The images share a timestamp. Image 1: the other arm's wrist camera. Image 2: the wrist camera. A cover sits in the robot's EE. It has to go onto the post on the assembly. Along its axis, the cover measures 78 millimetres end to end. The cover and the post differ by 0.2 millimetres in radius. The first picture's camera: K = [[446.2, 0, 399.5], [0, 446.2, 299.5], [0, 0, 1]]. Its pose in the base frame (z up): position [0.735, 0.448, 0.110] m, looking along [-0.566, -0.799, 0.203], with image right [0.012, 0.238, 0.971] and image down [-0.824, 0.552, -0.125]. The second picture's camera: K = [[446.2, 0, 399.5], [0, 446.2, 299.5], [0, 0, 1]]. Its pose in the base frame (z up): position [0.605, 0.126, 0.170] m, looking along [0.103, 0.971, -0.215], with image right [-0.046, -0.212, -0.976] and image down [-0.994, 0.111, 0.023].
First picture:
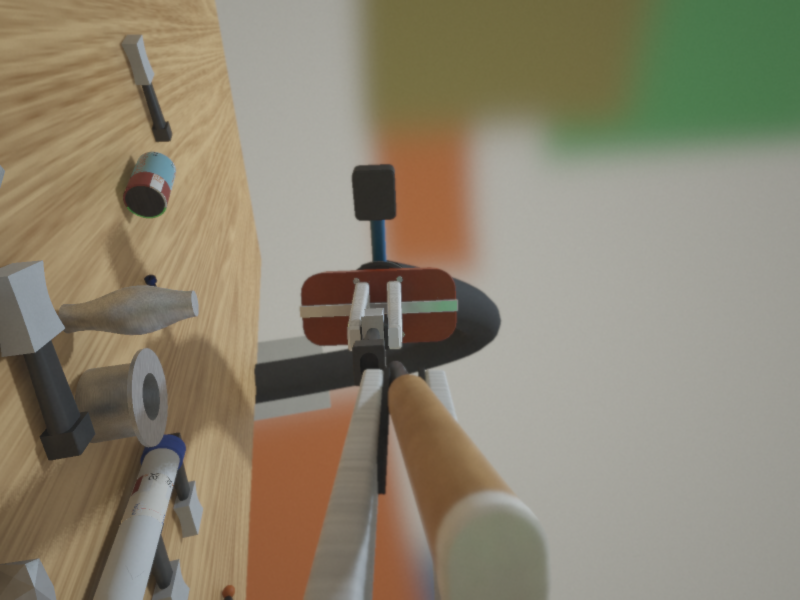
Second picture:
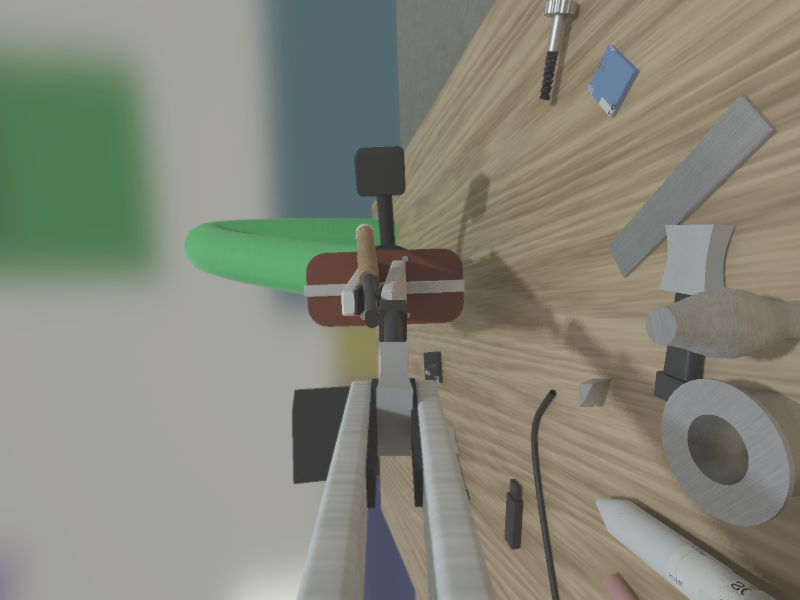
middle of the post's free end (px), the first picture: [395, 374]
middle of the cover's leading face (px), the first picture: [369, 365]
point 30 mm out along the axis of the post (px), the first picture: [389, 361]
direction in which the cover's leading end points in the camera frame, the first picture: [0.03, 0.11, -0.99]
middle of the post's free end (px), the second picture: [372, 318]
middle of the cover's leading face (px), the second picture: [392, 315]
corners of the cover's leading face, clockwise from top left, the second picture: [379, 299], [406, 299], [405, 330], [379, 330]
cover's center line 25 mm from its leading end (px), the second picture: [393, 340]
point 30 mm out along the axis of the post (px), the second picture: [375, 355]
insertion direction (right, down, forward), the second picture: [-0.10, -0.46, 0.88]
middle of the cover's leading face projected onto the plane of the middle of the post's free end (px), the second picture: [392, 312]
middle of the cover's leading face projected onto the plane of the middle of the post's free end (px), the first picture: [369, 367]
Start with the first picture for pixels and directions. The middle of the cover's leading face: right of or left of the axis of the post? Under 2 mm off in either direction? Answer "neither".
left
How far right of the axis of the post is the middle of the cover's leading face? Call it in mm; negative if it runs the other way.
-9.6
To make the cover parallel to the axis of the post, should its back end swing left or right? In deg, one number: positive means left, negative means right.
+4
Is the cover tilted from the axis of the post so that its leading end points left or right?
left
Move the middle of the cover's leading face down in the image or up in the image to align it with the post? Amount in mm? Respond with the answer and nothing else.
2.7 mm down
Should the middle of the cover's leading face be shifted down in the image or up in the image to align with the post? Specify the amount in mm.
2.7 mm down
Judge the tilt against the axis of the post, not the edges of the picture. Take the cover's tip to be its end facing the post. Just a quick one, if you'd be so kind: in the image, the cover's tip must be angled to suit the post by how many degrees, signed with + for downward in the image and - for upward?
-5°
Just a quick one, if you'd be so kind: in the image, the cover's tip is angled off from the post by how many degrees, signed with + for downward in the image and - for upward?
+5°
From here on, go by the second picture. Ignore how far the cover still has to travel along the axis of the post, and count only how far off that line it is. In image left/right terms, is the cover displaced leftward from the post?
No
